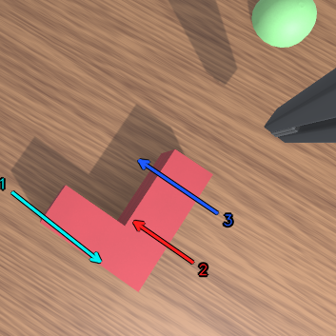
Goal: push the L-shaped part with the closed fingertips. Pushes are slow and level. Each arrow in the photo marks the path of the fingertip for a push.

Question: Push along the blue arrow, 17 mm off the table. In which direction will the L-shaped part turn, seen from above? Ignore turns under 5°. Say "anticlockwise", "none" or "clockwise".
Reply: anticlockwise
